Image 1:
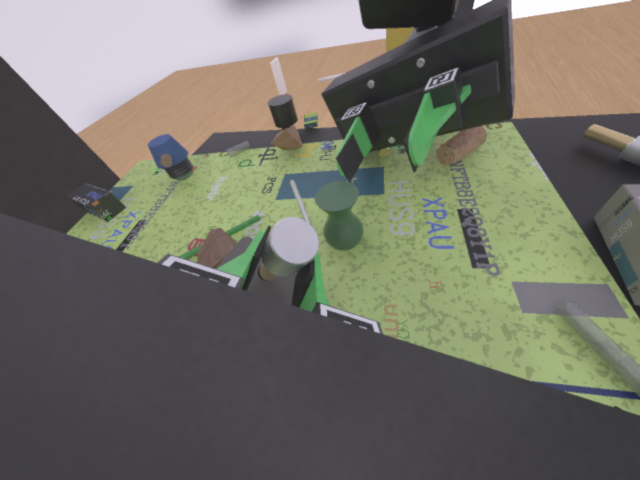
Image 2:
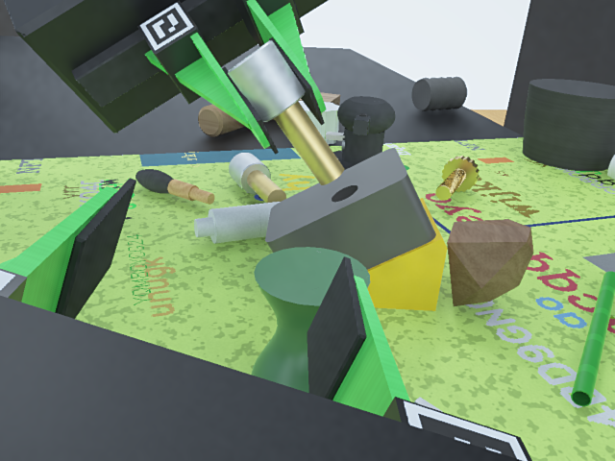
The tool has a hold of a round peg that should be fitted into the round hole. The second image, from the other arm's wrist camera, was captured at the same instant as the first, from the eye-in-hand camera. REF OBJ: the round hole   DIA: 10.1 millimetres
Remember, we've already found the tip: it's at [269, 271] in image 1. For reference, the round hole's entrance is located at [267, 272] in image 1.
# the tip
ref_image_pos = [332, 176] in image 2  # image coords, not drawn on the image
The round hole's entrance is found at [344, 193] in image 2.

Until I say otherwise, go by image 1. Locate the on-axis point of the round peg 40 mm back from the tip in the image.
[290, 246]
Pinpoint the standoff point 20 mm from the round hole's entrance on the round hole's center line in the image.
[272, 258]
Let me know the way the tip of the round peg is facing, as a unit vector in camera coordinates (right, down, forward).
[-0.36, 0.33, 0.87]
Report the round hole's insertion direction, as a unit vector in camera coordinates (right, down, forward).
[-0.28, 0.41, 0.87]
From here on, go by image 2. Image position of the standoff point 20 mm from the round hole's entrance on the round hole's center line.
[317, 142]
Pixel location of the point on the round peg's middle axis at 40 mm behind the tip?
[262, 74]
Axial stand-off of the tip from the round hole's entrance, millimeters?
6.9 mm
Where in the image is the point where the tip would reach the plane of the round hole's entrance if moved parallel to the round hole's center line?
[341, 193]
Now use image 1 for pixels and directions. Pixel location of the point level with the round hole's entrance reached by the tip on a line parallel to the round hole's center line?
[268, 275]
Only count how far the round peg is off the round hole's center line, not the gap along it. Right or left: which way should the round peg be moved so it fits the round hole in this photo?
left
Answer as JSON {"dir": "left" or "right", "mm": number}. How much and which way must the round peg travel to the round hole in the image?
{"dir": "left", "mm": 0.8}
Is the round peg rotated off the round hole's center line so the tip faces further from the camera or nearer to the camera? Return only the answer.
Further
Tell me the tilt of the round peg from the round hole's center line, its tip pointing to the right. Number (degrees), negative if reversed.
-6
